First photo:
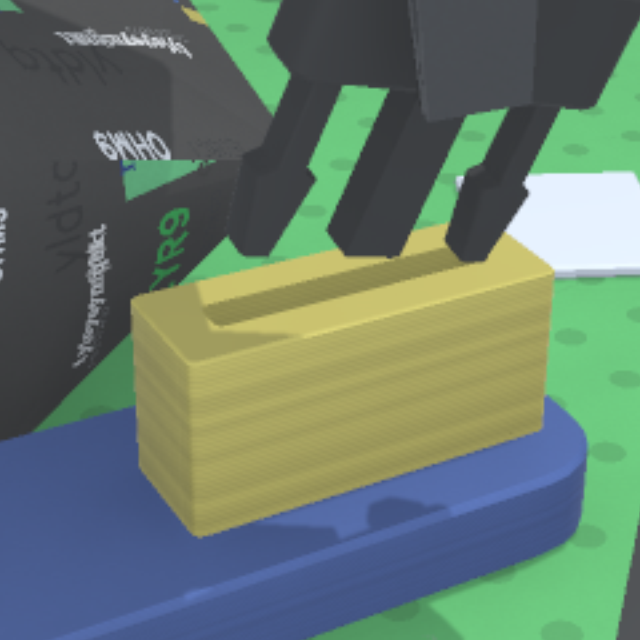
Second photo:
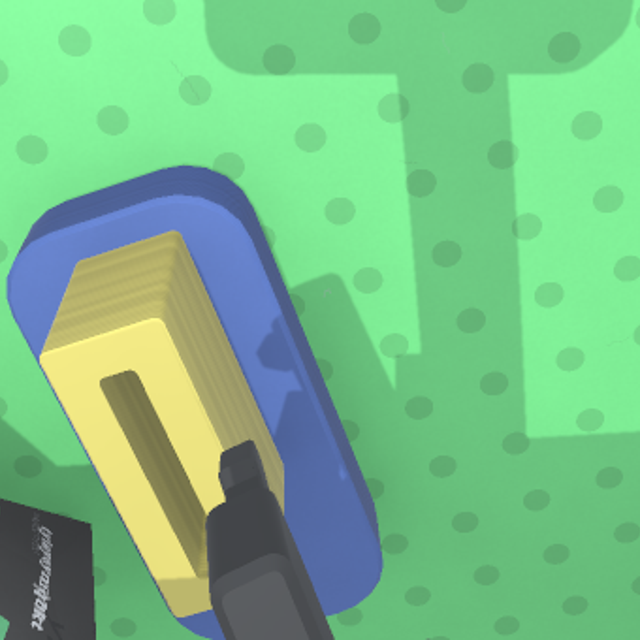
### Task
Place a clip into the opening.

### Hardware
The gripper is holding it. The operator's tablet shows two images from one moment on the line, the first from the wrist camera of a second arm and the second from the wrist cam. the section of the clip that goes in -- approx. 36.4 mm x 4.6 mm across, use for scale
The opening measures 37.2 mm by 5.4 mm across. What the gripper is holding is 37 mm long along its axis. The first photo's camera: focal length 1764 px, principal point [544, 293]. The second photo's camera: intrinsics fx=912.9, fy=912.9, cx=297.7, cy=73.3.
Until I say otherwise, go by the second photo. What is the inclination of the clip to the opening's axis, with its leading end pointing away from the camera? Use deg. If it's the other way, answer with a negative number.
+20.4
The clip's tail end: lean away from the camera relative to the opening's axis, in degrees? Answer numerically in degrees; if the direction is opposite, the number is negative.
-20.4
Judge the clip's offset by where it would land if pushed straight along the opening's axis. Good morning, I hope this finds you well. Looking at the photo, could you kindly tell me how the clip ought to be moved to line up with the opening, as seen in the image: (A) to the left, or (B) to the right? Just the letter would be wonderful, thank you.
A
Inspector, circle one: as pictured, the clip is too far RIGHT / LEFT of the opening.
Right
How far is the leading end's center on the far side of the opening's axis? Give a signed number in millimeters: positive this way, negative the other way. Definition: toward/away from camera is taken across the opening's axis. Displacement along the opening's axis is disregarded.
+0.2
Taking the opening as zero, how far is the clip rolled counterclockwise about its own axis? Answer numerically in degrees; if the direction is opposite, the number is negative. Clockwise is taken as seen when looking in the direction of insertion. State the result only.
+1.4
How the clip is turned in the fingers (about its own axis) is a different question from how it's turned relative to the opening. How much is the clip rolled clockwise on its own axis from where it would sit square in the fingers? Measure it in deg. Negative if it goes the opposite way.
-18.9
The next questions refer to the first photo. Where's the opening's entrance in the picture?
[349, 282]
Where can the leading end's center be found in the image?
[361, 247]
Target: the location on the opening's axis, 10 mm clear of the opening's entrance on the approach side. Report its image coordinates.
[350, 208]
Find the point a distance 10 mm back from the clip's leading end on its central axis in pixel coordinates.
[395, 172]
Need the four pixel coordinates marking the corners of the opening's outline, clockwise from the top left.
[197, 307], [468, 241], [491, 259], [217, 327]
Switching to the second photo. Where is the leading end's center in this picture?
[284, 564]
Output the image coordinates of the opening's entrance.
[168, 479]
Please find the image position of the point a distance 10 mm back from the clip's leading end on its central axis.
[294, 609]
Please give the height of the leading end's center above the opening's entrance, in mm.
13.1
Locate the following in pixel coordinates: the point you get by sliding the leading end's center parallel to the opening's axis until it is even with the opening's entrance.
[283, 486]
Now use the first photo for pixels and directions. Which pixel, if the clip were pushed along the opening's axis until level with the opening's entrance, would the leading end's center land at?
[359, 350]
